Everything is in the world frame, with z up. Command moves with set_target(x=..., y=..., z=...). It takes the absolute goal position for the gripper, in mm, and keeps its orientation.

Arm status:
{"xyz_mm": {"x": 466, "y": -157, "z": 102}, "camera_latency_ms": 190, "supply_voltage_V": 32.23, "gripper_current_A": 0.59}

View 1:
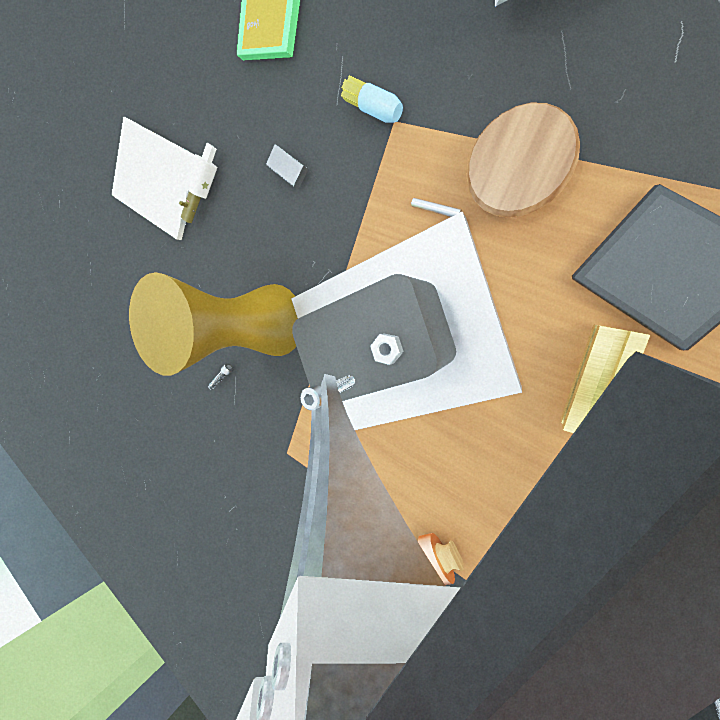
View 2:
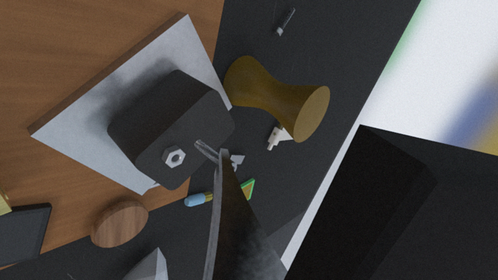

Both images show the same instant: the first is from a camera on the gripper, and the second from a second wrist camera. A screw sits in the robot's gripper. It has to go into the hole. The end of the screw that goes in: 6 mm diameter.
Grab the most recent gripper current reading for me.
0.59 A

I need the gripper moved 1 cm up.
set_target(x=466, y=-157, z=112)
